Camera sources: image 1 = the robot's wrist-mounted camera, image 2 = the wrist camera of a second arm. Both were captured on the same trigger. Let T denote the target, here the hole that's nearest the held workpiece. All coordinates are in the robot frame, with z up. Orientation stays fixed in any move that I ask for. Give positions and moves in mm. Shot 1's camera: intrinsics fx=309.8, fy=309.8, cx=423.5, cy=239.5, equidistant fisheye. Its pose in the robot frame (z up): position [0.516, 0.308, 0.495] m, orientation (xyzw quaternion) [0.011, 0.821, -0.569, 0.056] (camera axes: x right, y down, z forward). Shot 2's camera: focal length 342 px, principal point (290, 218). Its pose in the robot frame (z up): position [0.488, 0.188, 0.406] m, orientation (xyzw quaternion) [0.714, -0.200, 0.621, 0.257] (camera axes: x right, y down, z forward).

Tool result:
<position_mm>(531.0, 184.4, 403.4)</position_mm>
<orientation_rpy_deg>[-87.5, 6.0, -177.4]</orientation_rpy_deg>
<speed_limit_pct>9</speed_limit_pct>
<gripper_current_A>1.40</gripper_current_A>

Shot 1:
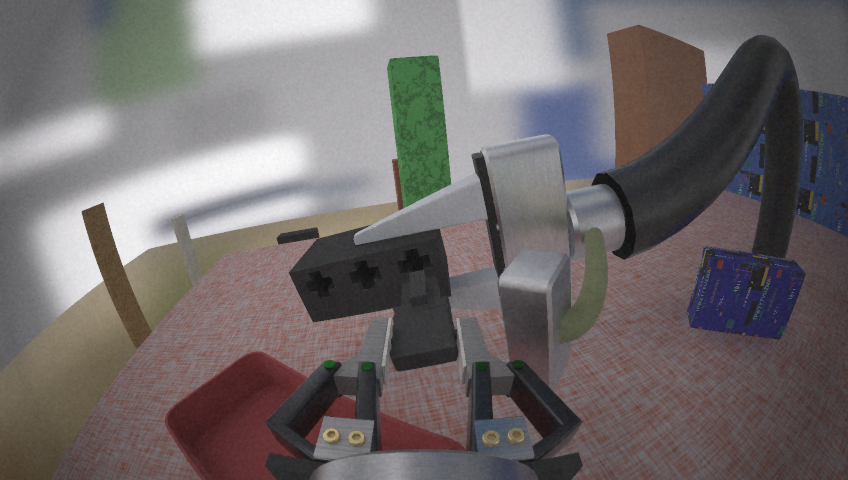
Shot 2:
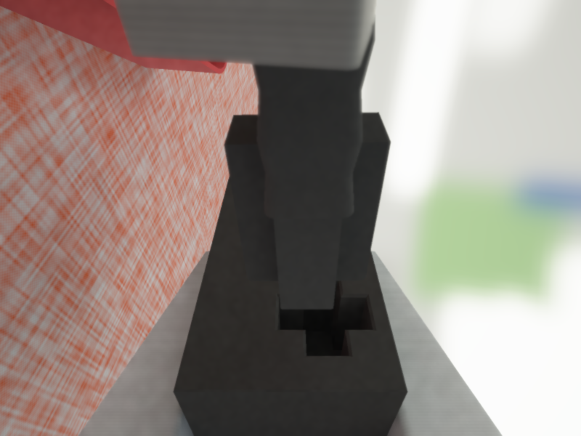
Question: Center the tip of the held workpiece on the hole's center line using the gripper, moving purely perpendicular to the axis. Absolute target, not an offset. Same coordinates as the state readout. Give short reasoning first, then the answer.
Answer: Now at (531.0, 184.4, 403.4)
Move by (4.2, 0.2, 4.4)
x: 531.0 + 4.2 = 535.2
y: 184.4 + 0.2 = 184.6
z: 403.4 + 4.4 = 407.8
Answer: (535.2, 184.6, 407.8)
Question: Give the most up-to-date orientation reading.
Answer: [-87.5, 6.0, -177.4]
